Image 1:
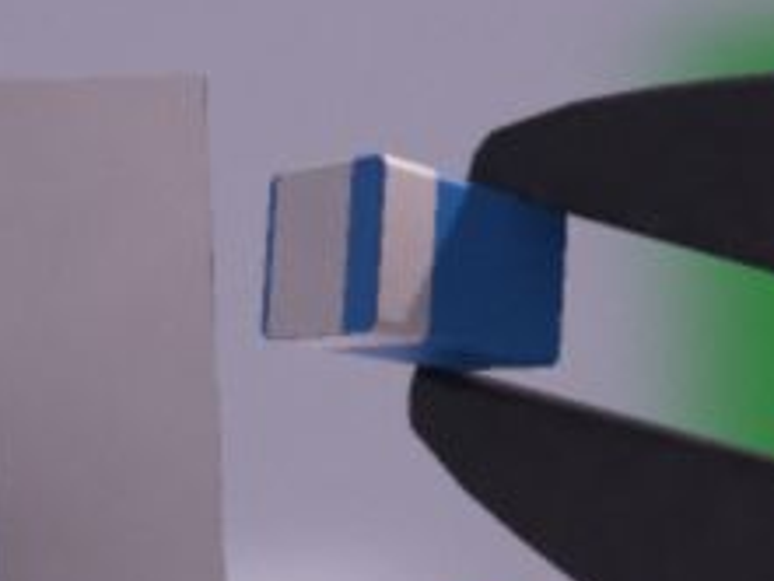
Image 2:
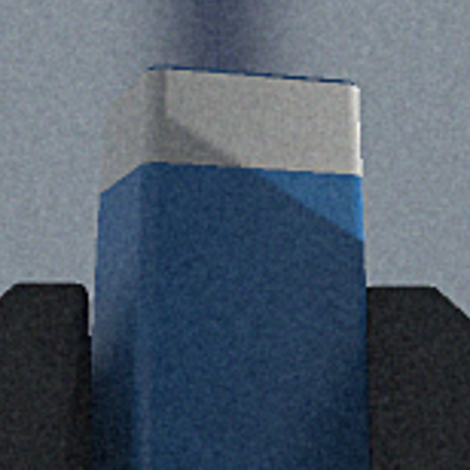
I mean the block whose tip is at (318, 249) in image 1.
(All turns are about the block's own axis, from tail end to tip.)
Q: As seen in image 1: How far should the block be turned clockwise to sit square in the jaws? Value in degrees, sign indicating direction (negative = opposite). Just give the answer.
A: +17
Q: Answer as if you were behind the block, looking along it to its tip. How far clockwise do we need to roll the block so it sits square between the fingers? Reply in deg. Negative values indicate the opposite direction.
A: -17
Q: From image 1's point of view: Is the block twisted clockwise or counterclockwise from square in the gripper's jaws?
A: counterclockwise
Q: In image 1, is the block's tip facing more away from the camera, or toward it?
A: toward
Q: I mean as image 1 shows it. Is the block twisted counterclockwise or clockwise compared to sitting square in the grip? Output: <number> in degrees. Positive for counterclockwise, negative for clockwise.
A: +17
